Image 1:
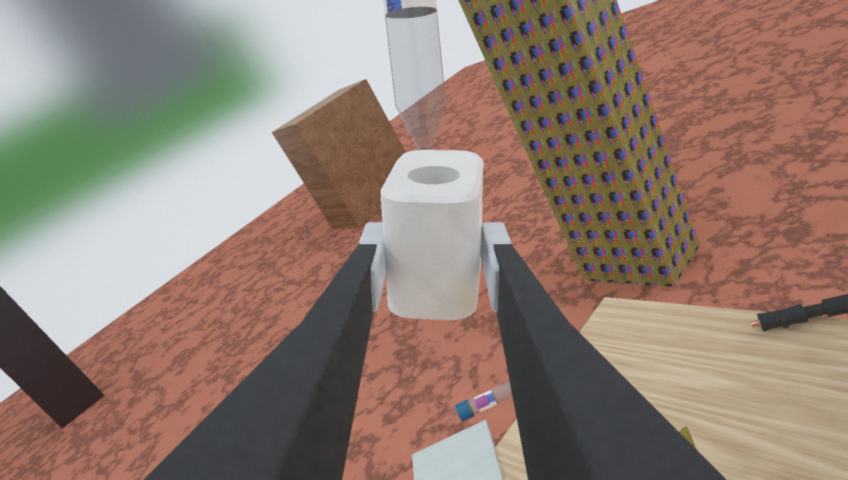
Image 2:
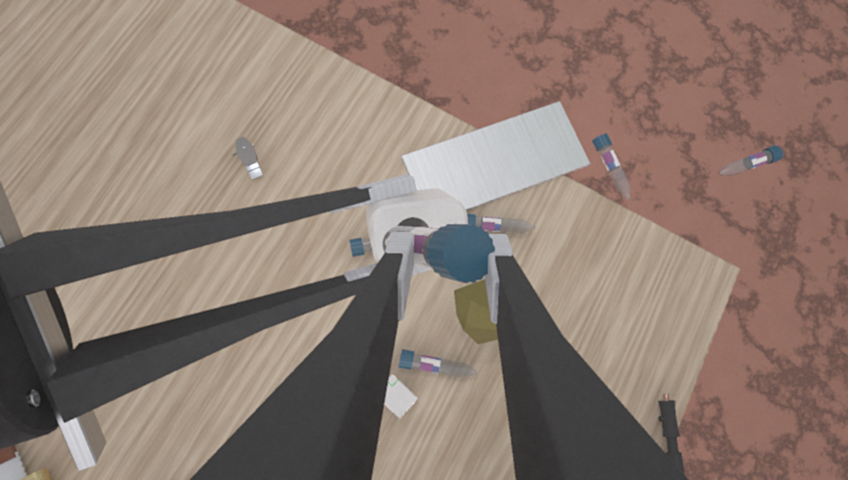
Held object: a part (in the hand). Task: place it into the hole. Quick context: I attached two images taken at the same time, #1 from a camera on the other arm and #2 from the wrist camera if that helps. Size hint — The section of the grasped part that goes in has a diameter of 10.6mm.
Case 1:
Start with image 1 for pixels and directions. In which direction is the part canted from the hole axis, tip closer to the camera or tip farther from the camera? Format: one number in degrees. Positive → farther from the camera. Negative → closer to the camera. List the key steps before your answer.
If it were straight, the part would be seen about 72° from end-on
It's seen about 88° from end-on
Its tail end leans 88 - 72 = 16° farther from the camera, so its tip points closer to the camera
Answer: -16

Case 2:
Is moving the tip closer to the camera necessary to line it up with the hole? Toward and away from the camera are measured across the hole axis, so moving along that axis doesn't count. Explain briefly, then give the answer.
Image 1: tip at [425, 149], hole at [433, 174]
Image 2: tip at [389, 242], hole at [412, 235]
Let g be the gap along the axis, d the offset away from image 1's camera, and s the offset to the right in image 1
s ≈ -1.7 mm
In image 1 it looks 5.3 mm out along the axis: 0.94 g + 0.35 d = 5.3
In image 2 it looks -7.4 mm across the axis (right is positive): 0.95 d - 0.32 s = -7.4
Solving: g = 8.8 mm, d = -8.4 mm
Answer: No

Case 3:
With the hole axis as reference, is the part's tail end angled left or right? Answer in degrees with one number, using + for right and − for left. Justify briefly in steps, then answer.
Tip at [425, 149]
20 mm back along its center line: [415, 51]
If it were straight, that would be at [422, 50]
The difference has a component of 8.3 px left
At about 5.01 px/mm, that's 8.3 / 5.01 = 1.7 mm
Its tail end leans asin(1.7 / 20) = 5° that way, so its tip points right
Answer: -5
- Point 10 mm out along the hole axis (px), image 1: [432, 132]
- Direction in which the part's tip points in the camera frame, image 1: [0.10, 0.98, 0.19]
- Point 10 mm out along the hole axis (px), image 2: [416, 241]
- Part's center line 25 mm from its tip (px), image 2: [418, 246]
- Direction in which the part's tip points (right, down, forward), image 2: [-0.40, -0.04, 0.92]
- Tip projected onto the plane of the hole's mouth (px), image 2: [386, 236]
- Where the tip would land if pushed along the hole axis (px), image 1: [426, 188]
